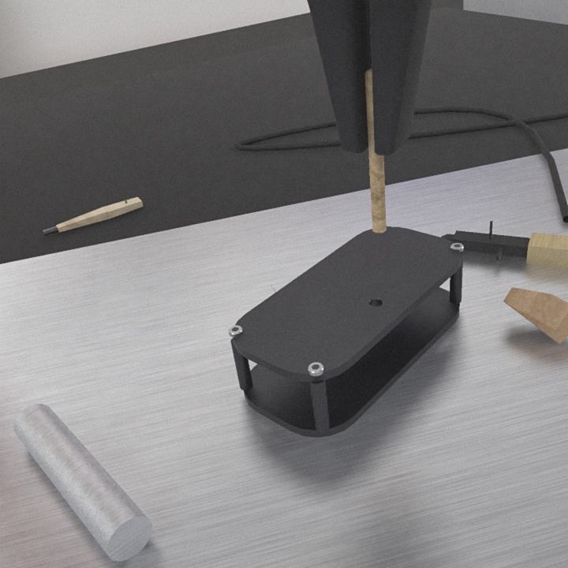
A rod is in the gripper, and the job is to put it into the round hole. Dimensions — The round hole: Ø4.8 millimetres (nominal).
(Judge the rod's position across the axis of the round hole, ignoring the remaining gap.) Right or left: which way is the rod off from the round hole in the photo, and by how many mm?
Right, 2.3 mm
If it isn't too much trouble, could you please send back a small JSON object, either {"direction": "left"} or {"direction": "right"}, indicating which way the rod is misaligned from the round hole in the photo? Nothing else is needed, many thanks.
{"direction": "right"}
